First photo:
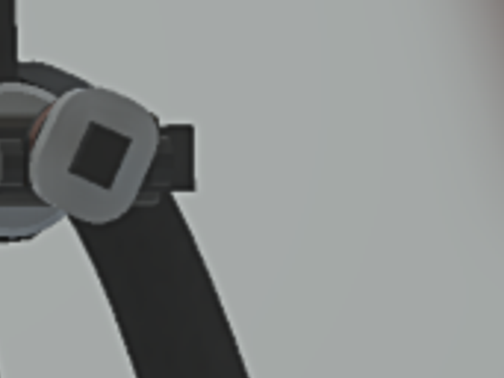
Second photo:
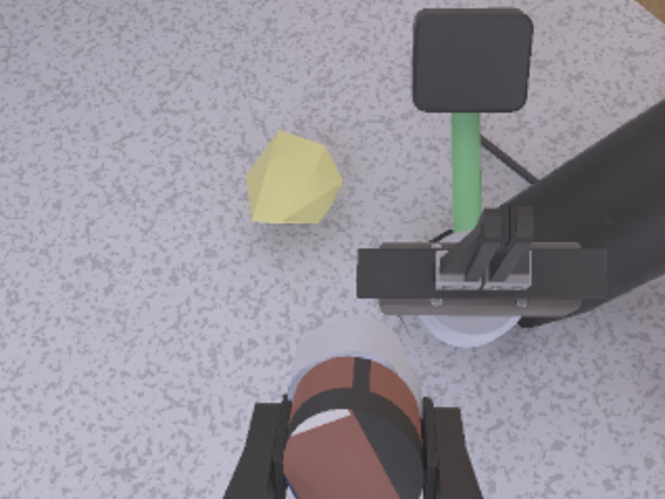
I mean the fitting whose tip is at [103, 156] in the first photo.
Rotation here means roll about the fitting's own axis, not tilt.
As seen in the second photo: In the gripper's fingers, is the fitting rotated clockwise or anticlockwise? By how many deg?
Anticlockwise, 25 degrees

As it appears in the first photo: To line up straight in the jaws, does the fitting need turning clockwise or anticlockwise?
Anticlockwise

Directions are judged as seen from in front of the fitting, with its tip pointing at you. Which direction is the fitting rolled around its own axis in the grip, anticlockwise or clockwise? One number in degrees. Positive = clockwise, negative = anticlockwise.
25

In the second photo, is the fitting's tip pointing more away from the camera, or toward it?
Away

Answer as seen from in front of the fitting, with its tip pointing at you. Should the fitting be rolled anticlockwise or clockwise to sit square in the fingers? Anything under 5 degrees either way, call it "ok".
Anticlockwise
